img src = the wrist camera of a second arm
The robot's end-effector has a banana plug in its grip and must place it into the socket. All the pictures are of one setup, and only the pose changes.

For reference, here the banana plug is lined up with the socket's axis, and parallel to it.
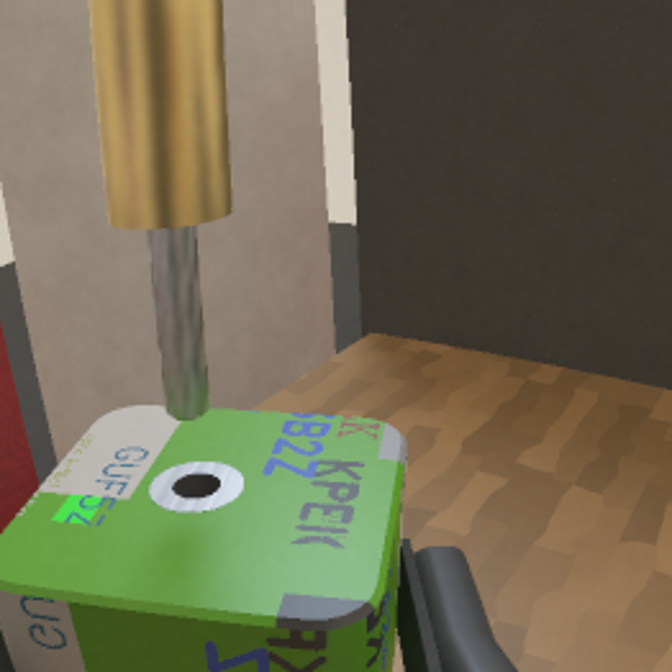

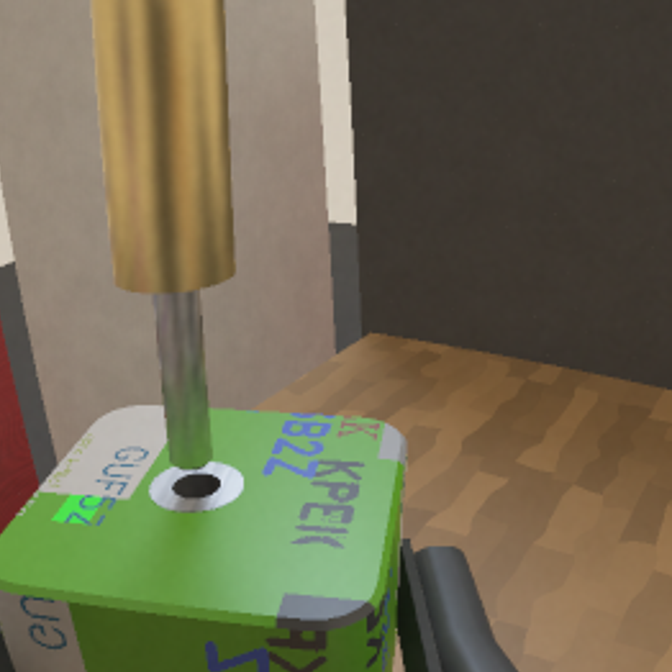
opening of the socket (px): (196,486)
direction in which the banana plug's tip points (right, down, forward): [0.02, 0.85, 0.53]
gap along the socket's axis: 2.4 mm

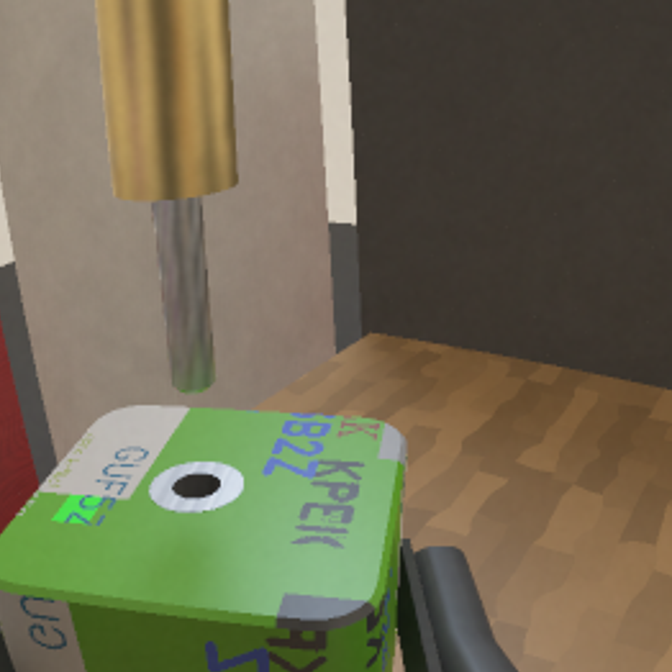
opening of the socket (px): (196,486)
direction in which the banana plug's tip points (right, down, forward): [0.03, 0.84, 0.55]
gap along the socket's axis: 9.7 mm

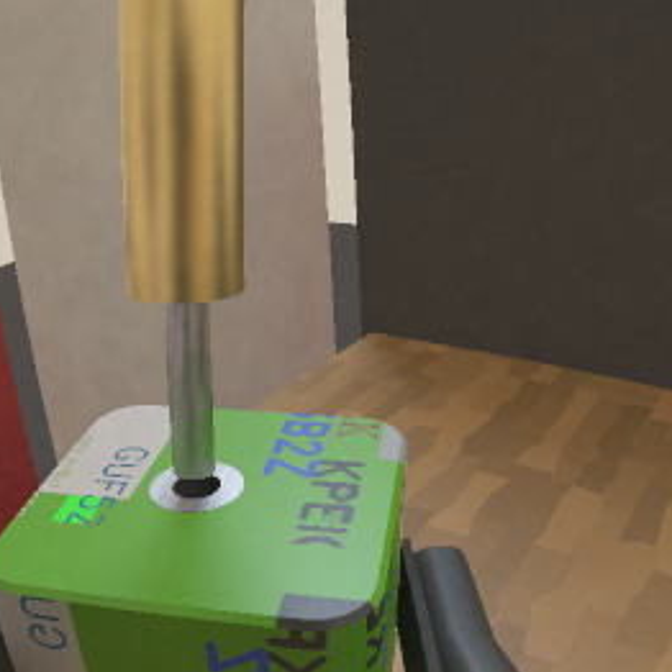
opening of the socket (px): (196,486)
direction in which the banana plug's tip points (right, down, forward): [-0.01, 0.89, 0.46]
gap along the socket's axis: 0.3 mm

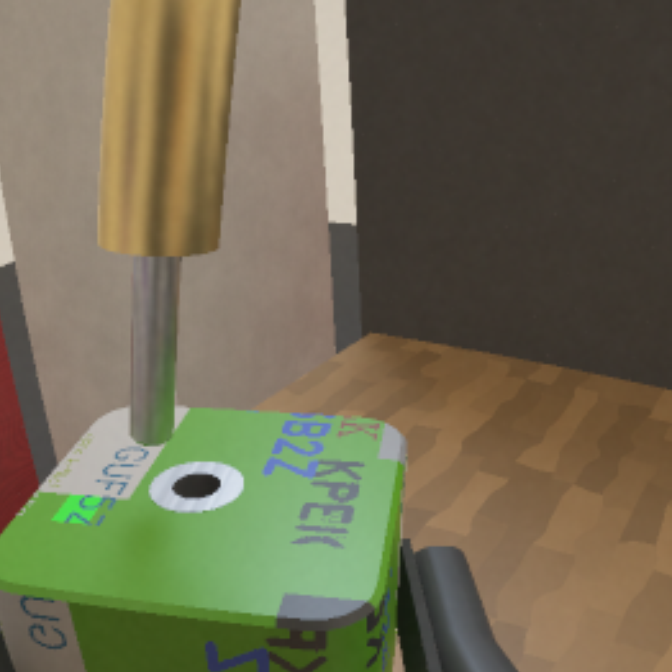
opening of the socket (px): (196,486)
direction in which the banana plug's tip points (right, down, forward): [-0.10, 0.87, 0.48]
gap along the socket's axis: 5.3 mm

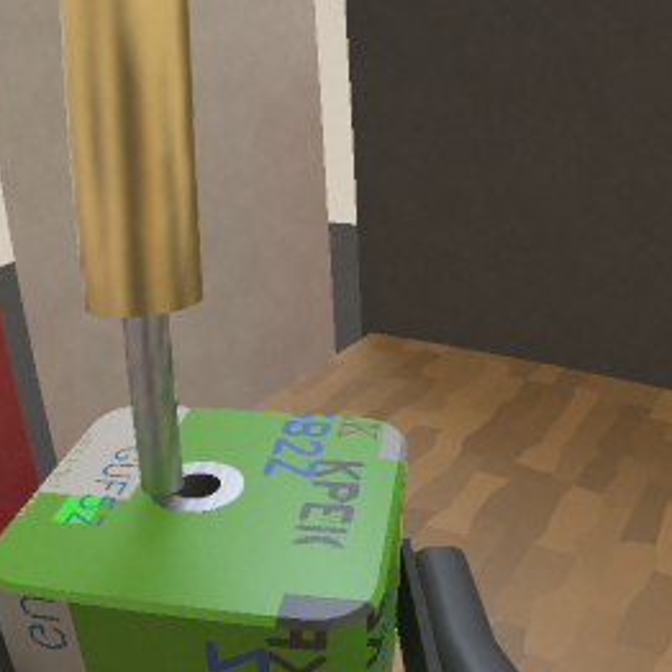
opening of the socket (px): (196,486)
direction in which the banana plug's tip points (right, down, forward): [0.02, 0.88, 0.47]
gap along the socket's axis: 0.2 mm

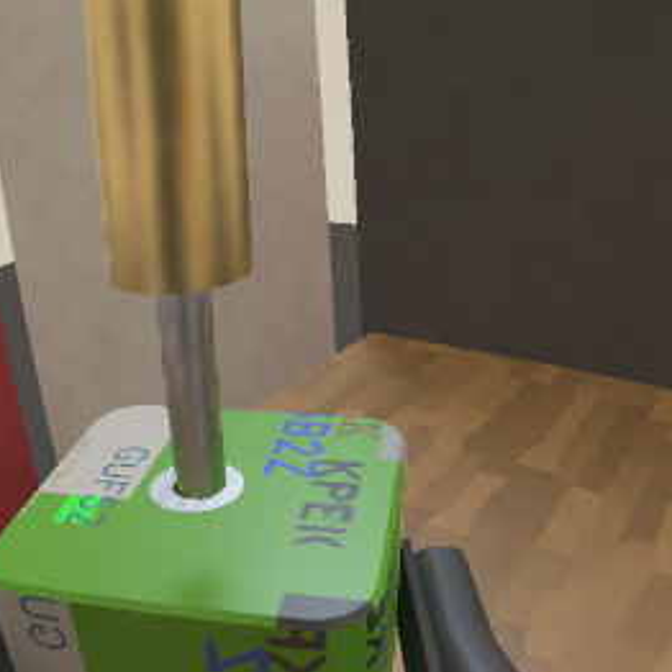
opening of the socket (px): (196,486)
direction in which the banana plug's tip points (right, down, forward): [0.03, 0.85, 0.53]
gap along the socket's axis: 5.2 mm

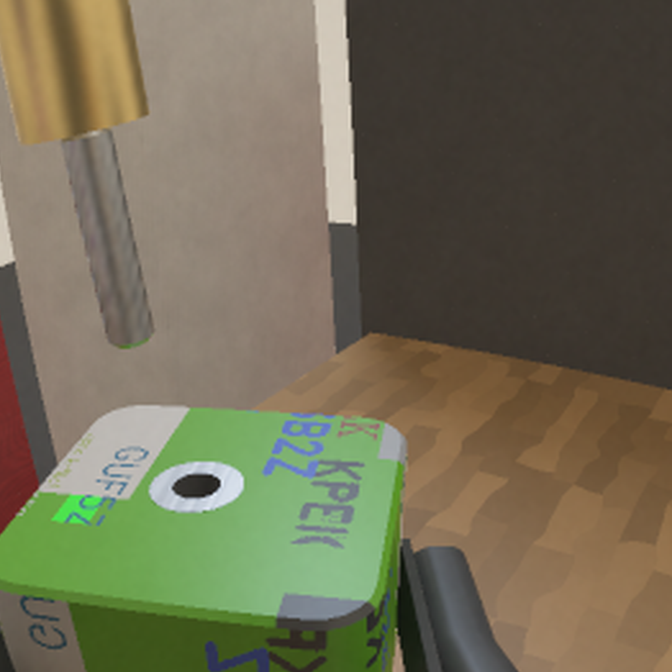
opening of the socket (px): (196,486)
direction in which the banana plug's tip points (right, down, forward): [0.13, 0.83, 0.54]
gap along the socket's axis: 15.6 mm
